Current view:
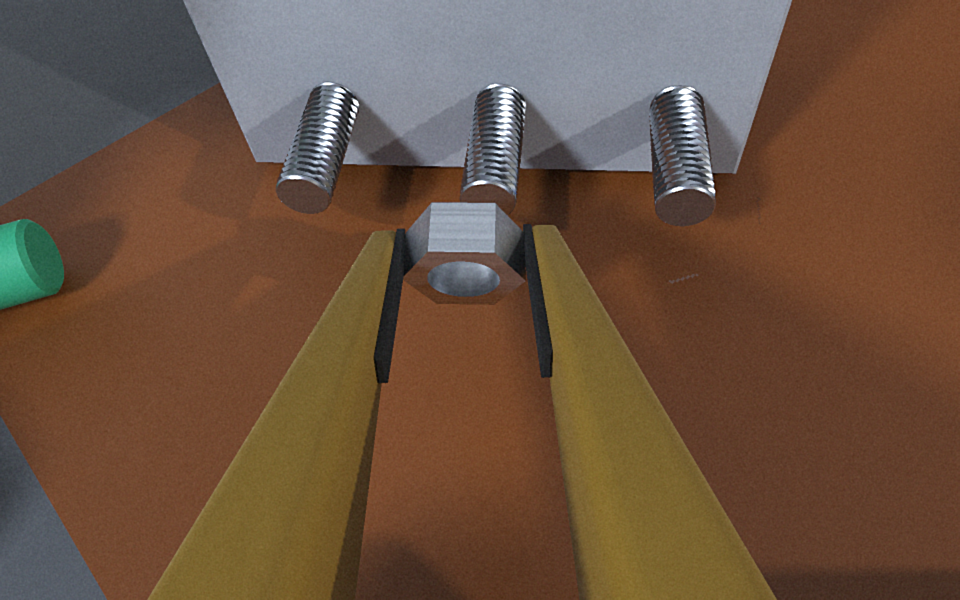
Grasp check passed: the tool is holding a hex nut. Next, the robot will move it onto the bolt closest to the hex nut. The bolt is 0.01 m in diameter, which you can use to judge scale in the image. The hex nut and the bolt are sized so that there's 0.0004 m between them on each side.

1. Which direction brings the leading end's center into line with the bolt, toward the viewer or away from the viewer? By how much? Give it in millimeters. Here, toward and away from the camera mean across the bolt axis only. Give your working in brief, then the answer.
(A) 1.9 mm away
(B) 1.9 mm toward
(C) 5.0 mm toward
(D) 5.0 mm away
Leading end at (465, 231), bolt at (487, 202)
Gap along the axis ≈ 11.3 mm
Pushed straight on, it lands at (473, 179)
Its miss has a component of 20.7 px toward the viewer
Scale that way ≈ 4.15 px/mm
Offset = 20.7 / 4.15 = 5.0 mm
Final answer: D
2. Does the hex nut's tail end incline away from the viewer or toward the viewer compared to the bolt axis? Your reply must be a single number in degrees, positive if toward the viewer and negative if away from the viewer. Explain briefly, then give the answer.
If it were straight, the hex nut would be seen about 50° from end-on
It's seen about 57° from end-on
Its tail end leans 57 - 50 = 7° away from the viewer, so its leading end points toward the viewer
Final answer: -7
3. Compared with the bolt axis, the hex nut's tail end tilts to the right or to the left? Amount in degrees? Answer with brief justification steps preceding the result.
Leading end at (465, 231)
10 mm back along its center line: (463, 288)
If it were straight, that would be at (457, 284)
The difference has a component of 6.0 px to the right
At about 6.81 px/mm, that's 6.0 / 6.81 = 0.9 mm
Its tail end leans asin(0.9 / 10) = 5° that way, so its leading end points to the left
Final answer: right, 5 degrees
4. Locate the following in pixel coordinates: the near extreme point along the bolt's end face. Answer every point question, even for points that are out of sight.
(490, 182)
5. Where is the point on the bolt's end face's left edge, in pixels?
(459, 198)
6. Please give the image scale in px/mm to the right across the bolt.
5.9
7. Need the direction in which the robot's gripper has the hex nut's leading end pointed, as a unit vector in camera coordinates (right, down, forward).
[0.03, -0.88, 0.47]
